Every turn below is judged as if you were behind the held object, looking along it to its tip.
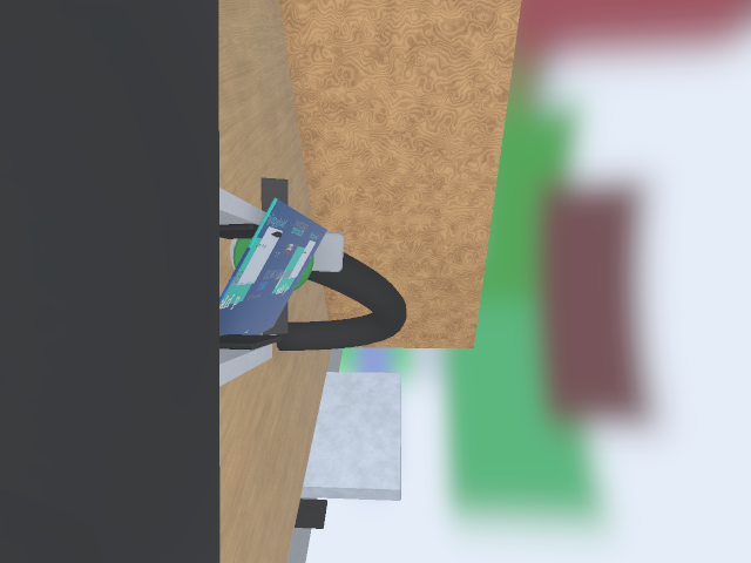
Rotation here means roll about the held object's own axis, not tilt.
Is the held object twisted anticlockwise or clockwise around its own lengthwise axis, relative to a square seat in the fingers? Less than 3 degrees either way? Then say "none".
Clockwise
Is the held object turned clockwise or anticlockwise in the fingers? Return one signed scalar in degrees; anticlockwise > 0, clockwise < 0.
-30.1
